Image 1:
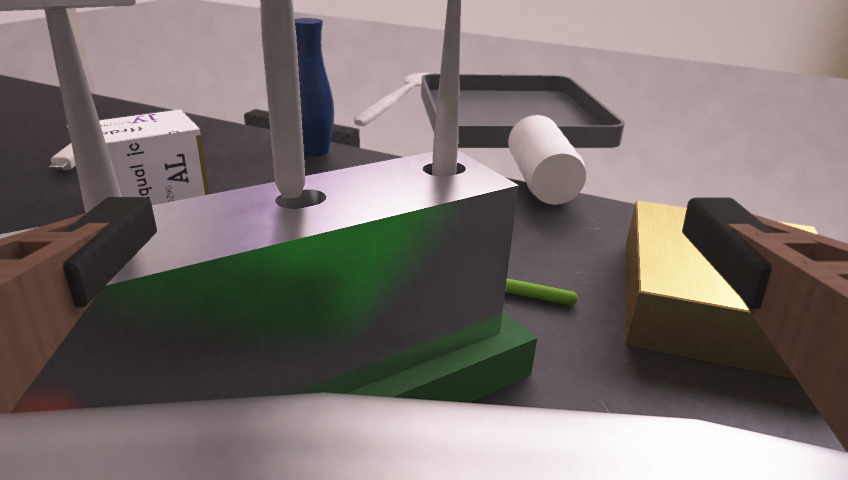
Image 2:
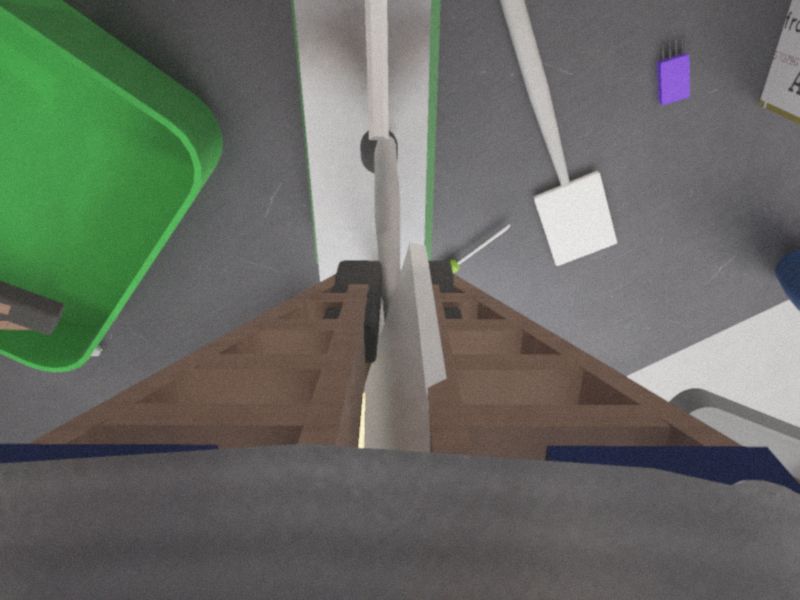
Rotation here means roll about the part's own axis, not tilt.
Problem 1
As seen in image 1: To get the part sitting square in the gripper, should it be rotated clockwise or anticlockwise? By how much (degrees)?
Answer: 15.3° anticlockwise
